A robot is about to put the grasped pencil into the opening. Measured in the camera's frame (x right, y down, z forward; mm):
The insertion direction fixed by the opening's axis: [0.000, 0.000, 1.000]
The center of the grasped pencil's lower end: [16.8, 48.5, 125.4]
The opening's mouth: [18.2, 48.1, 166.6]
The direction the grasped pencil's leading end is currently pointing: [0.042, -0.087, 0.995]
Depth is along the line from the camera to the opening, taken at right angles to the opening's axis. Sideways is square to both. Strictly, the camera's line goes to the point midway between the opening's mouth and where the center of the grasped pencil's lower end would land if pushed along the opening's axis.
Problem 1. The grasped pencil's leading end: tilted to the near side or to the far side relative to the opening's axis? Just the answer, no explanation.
near side

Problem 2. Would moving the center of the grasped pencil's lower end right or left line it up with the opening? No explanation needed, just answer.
right

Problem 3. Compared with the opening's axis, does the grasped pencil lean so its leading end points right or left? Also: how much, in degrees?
right, 4°
